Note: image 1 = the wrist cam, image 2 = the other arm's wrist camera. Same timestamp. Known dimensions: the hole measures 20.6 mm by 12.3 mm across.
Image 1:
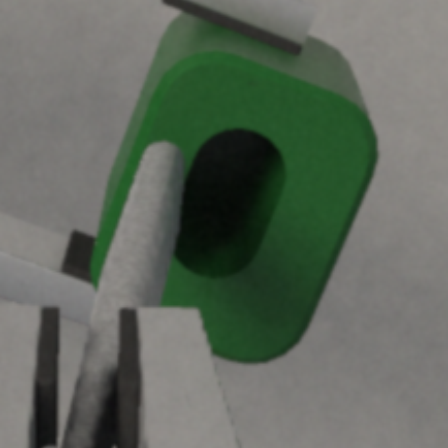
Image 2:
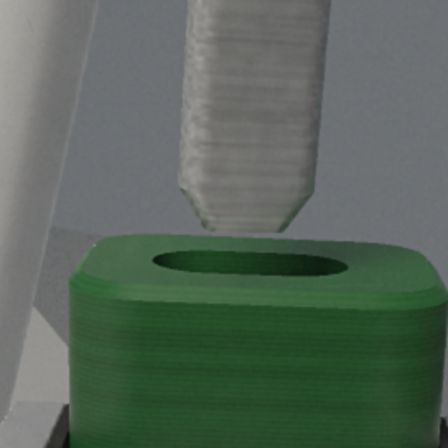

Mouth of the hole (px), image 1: (226, 204)
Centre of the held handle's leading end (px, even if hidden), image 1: (163, 185)
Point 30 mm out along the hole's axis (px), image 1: (228, 273)
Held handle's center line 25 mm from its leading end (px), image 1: (145, 246)
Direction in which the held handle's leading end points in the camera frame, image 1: [0.06, -0.38, 0.92]
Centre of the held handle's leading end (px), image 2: (244, 229)
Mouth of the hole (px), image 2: (250, 263)
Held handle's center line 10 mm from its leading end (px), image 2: (251, 125)
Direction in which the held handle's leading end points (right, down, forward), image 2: [-0.09, 0.92, 0.37]
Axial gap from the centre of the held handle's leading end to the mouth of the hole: 5 mm
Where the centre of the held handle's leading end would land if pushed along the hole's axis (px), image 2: (242, 279)
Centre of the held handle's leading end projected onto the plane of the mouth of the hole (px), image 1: (164, 175)
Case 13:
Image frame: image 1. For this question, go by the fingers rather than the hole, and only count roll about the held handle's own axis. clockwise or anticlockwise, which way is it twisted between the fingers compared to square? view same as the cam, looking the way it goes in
clockwise
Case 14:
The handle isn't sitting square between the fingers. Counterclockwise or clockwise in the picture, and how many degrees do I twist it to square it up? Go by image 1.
Counterclockwise, 3°
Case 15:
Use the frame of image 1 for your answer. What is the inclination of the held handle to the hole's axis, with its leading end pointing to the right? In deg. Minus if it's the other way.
+3
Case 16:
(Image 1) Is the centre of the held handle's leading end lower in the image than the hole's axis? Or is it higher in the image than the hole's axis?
Higher
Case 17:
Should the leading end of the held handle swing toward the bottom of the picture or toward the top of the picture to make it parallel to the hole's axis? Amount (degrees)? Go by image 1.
1° down
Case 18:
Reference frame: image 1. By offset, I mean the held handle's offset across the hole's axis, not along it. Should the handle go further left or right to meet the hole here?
right
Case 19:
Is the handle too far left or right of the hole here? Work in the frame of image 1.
left
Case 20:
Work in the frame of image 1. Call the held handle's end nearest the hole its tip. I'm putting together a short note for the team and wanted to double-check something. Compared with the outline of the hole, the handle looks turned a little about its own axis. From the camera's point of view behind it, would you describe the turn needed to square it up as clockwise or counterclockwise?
Clockwise
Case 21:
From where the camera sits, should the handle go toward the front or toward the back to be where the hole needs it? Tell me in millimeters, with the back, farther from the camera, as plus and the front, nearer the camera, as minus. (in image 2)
+9 mm
